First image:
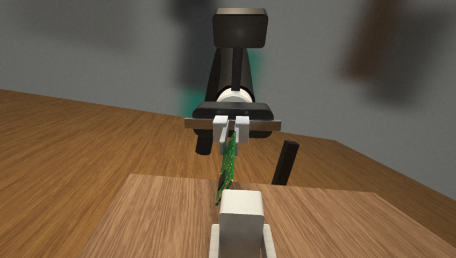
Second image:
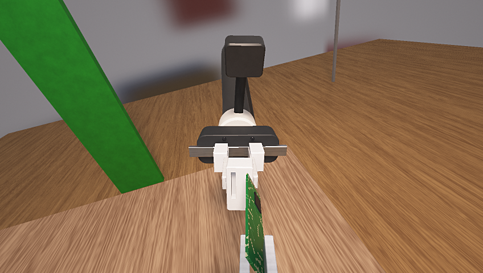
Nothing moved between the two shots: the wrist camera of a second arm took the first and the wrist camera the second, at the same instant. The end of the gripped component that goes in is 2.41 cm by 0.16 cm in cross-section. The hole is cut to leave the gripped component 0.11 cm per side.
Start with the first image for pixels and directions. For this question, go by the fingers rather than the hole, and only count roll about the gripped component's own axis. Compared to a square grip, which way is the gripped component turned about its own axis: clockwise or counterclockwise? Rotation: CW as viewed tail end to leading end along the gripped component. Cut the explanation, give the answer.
counterclockwise
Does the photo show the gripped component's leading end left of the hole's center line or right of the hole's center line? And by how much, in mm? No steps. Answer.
16 mm left
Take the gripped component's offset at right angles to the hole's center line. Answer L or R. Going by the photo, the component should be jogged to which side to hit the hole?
R
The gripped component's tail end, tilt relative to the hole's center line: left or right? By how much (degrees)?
0°
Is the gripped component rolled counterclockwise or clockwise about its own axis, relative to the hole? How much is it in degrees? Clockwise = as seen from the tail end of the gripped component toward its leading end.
25° counterclockwise
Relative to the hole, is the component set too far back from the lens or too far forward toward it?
Too far forward toward the lens, 6 mm.
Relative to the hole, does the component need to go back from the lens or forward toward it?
Back from the lens, 6 mm.
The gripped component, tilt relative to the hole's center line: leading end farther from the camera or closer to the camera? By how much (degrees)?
0°
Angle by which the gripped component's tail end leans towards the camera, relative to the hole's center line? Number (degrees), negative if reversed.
0
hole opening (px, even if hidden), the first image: (249, 211)
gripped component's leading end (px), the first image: (223, 194)
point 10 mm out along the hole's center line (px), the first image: (248, 198)
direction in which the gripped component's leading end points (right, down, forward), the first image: [-0.06, 0.44, -0.90]
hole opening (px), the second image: (233, 185)
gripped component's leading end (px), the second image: (253, 184)
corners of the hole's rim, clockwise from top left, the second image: (231, 172), (235, 172), (235, 198), (231, 198)
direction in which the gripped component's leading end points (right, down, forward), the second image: [0.02, -0.37, 0.93]
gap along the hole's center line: 7 mm
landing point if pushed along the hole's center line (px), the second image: (252, 179)
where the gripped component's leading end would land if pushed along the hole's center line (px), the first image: (222, 203)
